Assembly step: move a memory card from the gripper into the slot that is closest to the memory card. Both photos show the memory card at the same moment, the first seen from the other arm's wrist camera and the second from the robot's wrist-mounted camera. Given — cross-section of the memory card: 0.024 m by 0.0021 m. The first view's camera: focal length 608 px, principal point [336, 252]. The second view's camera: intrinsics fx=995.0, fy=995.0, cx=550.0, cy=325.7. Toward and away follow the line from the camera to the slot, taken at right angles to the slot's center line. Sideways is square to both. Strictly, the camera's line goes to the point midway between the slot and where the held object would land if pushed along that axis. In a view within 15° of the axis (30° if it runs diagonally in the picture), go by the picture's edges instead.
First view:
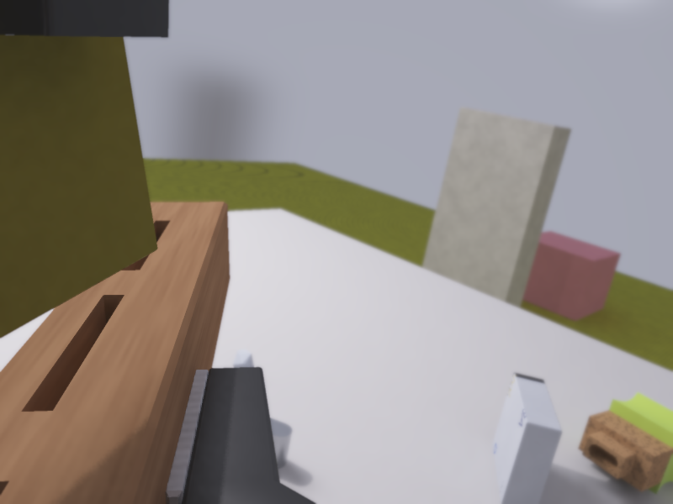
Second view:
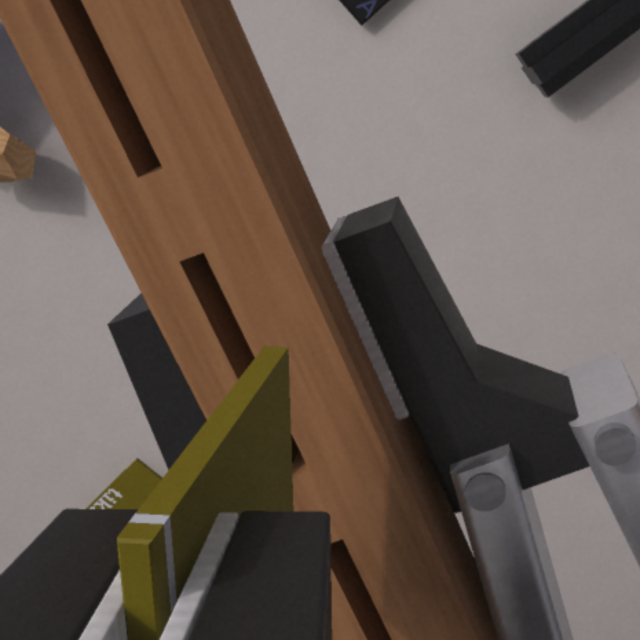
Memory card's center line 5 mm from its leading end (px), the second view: [266, 493]
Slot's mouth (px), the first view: [82, 342]
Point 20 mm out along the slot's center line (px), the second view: [192, 460]
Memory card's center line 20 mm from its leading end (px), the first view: [11, 43]
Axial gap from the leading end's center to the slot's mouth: 0.0081 m
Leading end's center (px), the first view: [66, 296]
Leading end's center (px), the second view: [281, 466]
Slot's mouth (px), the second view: [247, 370]
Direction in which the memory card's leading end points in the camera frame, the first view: [0.06, 0.95, 0.32]
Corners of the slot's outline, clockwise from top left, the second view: [179, 261], [203, 252], [309, 471], [287, 479]
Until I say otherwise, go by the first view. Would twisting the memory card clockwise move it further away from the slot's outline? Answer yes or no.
Yes
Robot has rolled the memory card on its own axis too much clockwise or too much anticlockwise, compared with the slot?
clockwise
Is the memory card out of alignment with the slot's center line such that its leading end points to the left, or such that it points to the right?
Right
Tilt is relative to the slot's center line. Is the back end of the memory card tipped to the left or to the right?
left
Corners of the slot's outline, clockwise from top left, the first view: [103, 295], [124, 294], [52, 410], [20, 411]
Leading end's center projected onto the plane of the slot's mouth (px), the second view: [296, 430]
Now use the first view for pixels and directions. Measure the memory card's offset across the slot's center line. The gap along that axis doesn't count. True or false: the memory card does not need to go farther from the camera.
False
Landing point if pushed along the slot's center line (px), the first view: [77, 381]
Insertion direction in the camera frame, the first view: [-0.02, 0.95, 0.32]
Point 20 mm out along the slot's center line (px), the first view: [57, 139]
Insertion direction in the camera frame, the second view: [-0.08, -0.31, 0.95]
